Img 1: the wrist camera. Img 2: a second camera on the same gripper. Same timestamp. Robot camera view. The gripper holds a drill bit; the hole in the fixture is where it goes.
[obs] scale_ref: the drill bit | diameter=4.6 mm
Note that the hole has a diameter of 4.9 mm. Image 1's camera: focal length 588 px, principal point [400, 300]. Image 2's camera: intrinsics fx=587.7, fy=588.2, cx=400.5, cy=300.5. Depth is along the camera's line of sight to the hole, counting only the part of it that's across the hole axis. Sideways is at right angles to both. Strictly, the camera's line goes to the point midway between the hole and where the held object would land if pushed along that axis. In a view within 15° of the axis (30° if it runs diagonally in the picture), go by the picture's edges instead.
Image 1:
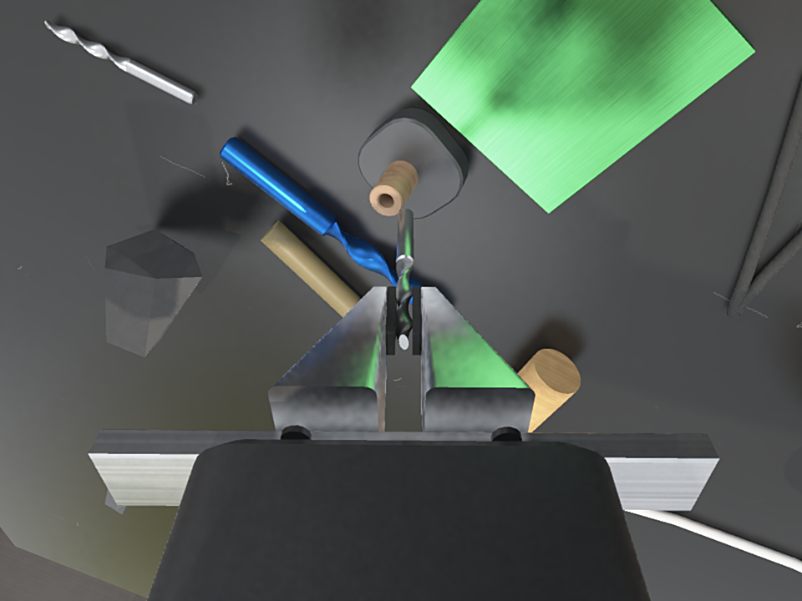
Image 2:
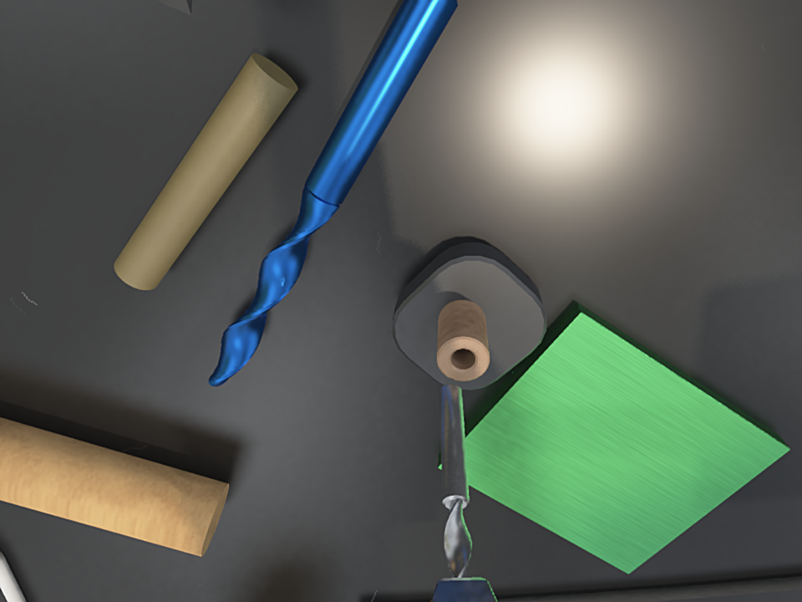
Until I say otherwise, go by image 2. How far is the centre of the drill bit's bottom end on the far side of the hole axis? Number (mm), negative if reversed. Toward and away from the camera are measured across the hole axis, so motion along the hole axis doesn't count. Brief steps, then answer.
Image 2: leading end at [450, 389], hole at [463, 360]
Image 1: leading end at [405, 214], hole at [385, 201]
Let g be the gap along the axis, d the offset away from image 2's camera, and s the offset to the right in image 2
s ≈ -2.7 mm
In image 2 it looks 5.8 mm out along the axis: 0.54 g + 0.84 d + 0.02 s = 5.8
In image 1 it looks -0.1 mm out along the axis: 0.59 g - 0.37 d - 0.72 s = -0.1
Solving: g = 0.6 mm, d = 6.6 mm
Final answer: +6.6
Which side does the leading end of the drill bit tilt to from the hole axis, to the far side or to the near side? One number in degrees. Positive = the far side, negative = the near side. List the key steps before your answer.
Leading end at [450, 389]
30 mm back along its center line: [457, 534]
If it were straight, that would be at [450, 501]
The difference has a component of 38.8 px to the far side
At about 4.54 px/mm, that's 38.8 / 4.54 = 8.5 mm
Its tail end leans asin(8.5 / 30) = 16° that way, so its leading end points to the near side
Final answer: -16
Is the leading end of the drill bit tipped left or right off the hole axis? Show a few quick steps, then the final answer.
Leading end at [450, 389]
30 mm back along its center line: [457, 534]
If it were straight, that would be at [450, 501]
The difference has a component of 6.7 px right
At about 6.25 px/mm, that's 6.7 / 6.25 = 1.1 mm
Its tail end leans asin(1.1 / 30) = 2° that way, so its leading end points left
Final answer: Left
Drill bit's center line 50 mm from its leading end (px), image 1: [404, 326]
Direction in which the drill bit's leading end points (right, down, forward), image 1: [0.01, -0.63, 0.78]
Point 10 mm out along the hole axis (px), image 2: [464, 390]
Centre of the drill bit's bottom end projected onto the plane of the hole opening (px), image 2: [450, 387]
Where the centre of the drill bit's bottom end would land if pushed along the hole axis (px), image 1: [406, 213]
